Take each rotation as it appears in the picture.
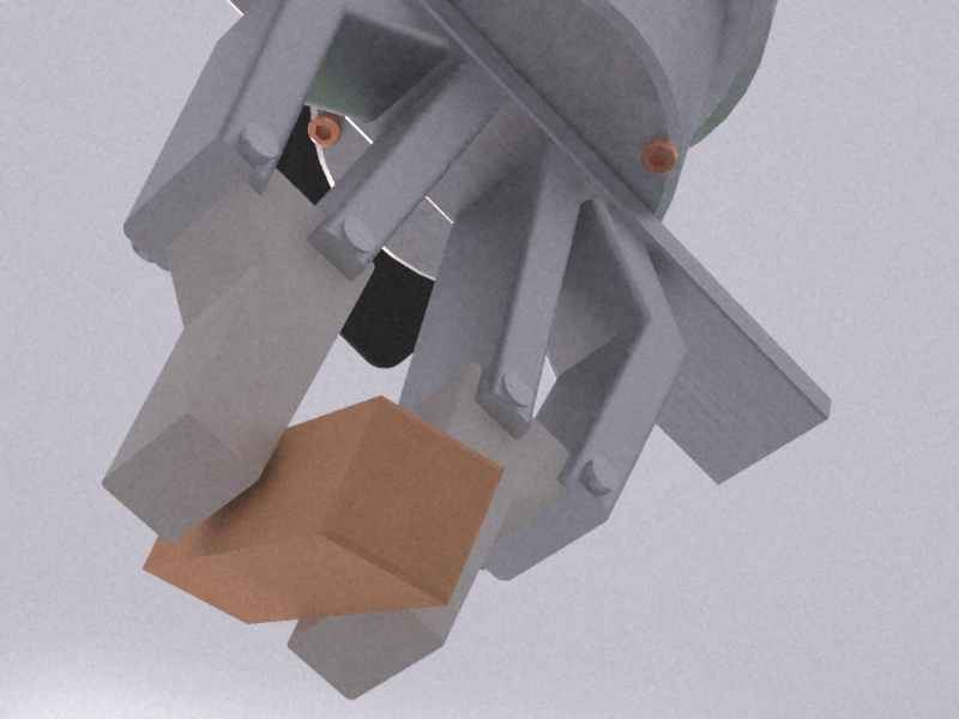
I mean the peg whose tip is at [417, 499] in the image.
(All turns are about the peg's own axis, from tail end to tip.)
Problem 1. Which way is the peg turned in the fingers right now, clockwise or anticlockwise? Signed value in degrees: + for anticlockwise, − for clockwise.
13
